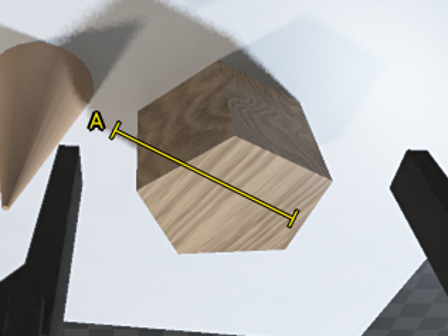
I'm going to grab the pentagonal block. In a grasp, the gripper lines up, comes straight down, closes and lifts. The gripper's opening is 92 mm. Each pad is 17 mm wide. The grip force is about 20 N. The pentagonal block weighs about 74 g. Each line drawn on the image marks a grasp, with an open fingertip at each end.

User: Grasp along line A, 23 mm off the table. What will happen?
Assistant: It's held firmly, and lifts cleanly.
